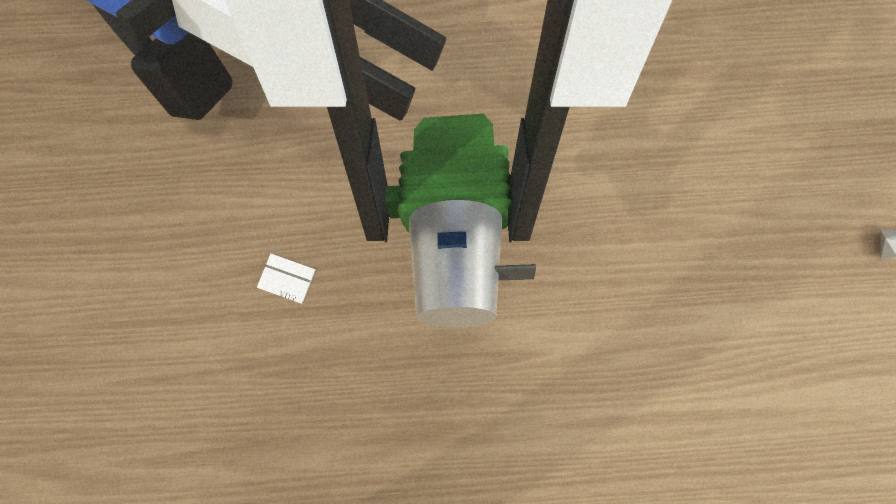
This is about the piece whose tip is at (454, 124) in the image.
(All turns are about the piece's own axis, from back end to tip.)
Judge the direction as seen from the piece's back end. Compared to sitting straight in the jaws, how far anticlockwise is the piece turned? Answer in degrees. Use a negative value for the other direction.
+6
